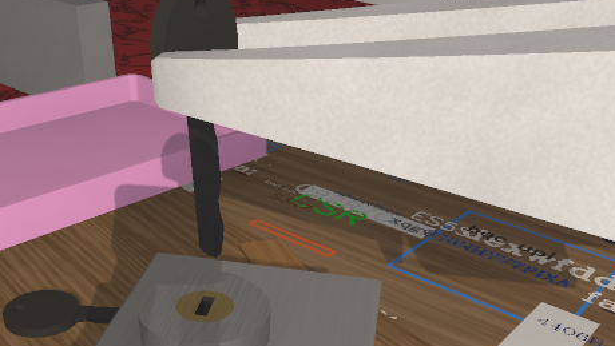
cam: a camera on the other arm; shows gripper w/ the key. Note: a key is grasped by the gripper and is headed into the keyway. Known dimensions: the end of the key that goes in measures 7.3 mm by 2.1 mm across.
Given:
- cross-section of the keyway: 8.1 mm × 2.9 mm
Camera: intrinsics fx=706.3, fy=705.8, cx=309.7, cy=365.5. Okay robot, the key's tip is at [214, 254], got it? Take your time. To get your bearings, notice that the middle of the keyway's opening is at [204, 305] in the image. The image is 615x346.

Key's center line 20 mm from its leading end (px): [206, 167]
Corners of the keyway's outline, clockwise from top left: [203, 295], [215, 297], [206, 316], [193, 314]
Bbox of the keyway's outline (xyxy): [193, 295, 215, 316]
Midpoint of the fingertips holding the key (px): [173, 60]
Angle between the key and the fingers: 93 degrees
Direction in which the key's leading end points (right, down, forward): [-0.01, 0.79, 0.61]
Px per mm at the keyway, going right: 4.4
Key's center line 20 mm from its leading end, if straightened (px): [211, 167]
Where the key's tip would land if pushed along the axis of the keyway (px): [215, 302]
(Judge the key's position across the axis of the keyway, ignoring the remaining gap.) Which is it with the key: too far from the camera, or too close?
Too far from the camera, 1.5 mm.
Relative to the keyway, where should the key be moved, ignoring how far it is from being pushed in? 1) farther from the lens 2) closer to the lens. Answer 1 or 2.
2
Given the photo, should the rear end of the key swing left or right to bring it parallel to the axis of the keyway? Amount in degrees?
Right, 3 degrees
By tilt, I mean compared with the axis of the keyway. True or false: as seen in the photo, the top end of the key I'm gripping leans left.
True
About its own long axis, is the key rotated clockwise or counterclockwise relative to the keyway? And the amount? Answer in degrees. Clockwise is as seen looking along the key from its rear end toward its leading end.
Clockwise, 20 degrees
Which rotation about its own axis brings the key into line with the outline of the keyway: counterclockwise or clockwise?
Counterclockwise
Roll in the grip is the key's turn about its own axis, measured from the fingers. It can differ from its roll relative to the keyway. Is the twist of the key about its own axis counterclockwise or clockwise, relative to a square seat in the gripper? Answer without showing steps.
Clockwise
